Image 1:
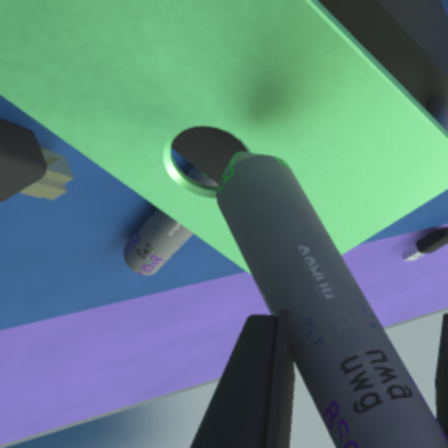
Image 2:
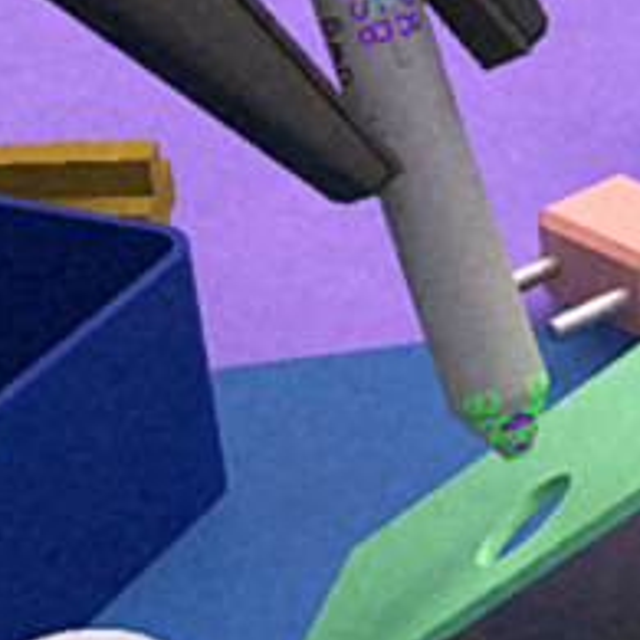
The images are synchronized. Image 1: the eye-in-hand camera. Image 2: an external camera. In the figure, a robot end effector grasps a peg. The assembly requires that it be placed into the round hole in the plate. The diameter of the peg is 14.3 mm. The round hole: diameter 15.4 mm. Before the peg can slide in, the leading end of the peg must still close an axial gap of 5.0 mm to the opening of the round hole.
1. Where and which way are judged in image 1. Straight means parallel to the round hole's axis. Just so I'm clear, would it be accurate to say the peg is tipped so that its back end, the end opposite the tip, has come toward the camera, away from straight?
Yes
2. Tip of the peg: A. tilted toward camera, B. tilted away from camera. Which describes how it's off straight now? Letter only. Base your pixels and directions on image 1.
B
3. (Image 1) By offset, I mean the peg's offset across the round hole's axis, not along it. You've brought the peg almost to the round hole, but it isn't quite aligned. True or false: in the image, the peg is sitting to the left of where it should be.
False
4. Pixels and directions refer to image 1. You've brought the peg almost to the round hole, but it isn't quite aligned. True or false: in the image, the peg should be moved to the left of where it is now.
True
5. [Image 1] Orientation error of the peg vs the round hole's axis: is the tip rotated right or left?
left
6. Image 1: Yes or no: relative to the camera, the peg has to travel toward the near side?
No
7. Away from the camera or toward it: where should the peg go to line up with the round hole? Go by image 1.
Away from it
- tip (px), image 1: [239, 160]
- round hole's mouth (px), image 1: [209, 163]
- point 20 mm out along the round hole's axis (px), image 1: [191, 238]
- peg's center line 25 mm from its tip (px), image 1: [288, 250]
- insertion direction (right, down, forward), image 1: [0.06, -0.81, 0.58]
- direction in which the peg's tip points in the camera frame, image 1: [-0.39, -0.74, 0.54]
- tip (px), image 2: [519, 457]
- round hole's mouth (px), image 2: [524, 519]
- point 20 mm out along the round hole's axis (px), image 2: [423, 415]
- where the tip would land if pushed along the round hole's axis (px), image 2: [543, 482]
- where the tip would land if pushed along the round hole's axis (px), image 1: [243, 142]
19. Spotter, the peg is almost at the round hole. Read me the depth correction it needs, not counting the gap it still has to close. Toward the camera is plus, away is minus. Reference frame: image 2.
+7 mm
